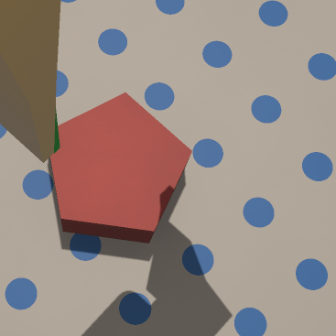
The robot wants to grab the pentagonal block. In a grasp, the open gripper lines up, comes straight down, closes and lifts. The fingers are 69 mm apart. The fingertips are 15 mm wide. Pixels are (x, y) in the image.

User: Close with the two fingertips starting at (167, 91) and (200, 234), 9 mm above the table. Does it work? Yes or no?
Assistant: No
